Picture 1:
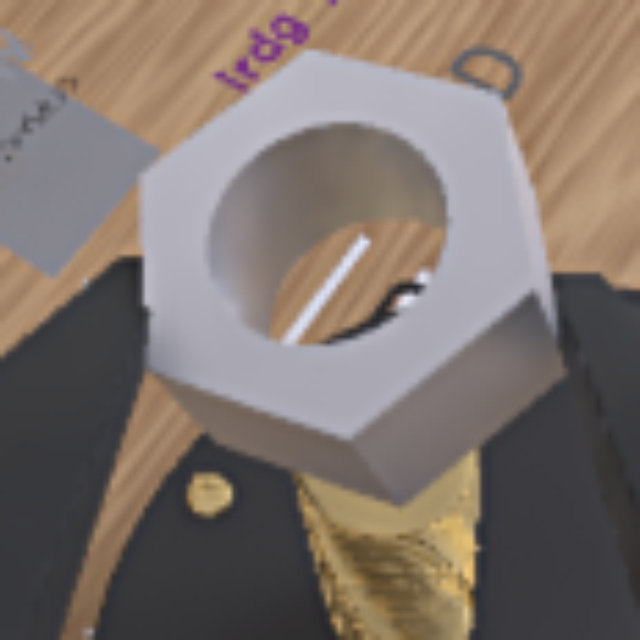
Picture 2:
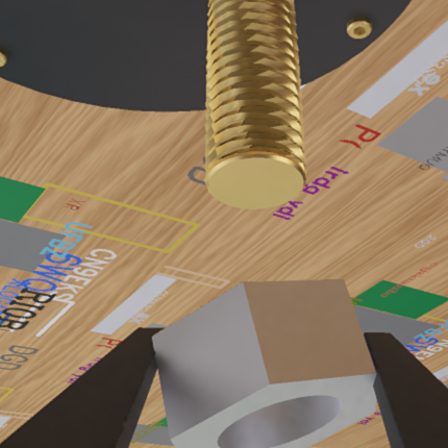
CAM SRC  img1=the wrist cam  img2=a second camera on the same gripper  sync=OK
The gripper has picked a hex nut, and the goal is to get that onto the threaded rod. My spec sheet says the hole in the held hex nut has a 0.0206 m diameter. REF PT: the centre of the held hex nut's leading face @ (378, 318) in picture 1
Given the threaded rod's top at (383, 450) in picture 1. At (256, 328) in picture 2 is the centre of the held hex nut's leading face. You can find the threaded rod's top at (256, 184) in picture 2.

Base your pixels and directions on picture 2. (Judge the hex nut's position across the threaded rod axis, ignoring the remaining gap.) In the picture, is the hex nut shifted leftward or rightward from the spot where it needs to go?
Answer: It's shifted leftward.

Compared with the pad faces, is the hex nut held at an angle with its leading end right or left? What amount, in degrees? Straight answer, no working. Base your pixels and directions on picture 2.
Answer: Left, 16°

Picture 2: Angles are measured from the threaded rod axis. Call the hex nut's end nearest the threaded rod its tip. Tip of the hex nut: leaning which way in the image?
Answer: Left

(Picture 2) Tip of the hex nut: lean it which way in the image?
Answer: Right

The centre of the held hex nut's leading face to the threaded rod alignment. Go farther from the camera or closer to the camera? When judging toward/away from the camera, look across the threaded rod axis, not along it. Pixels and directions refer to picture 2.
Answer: Closer

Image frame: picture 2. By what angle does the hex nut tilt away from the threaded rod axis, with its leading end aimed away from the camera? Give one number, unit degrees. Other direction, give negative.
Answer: 2

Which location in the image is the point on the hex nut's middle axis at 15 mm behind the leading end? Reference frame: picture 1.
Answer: (332, 241)

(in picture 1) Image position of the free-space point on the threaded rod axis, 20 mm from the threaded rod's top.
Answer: (374, 368)

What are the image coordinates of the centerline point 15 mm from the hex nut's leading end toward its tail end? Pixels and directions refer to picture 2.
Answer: (277, 412)

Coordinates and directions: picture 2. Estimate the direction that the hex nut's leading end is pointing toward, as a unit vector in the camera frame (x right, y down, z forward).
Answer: [-0.31, -0.76, 0.57]

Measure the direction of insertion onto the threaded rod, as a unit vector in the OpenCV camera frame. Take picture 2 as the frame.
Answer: [-0.09, -0.80, 0.59]

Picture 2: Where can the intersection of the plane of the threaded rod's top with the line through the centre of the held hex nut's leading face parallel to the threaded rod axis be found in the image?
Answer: (252, 186)

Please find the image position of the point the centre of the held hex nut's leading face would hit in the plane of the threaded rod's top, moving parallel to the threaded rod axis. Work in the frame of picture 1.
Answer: (390, 444)

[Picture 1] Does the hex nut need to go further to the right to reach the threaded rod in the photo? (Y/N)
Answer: N
